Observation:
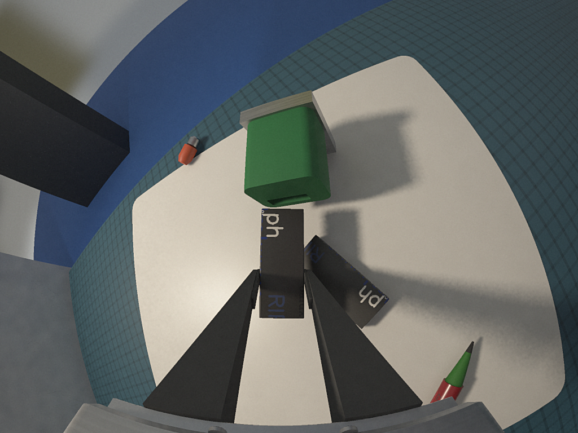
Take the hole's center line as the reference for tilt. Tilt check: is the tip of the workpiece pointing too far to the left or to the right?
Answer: right

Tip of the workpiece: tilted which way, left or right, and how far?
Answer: 1.8° to the right

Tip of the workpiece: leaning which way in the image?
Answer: Right

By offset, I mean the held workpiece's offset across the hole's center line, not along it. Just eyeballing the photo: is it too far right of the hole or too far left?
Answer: It's too far left.

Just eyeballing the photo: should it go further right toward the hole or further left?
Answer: It should go further right.

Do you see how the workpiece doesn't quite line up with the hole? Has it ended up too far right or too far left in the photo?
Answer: It's ended up too far left.
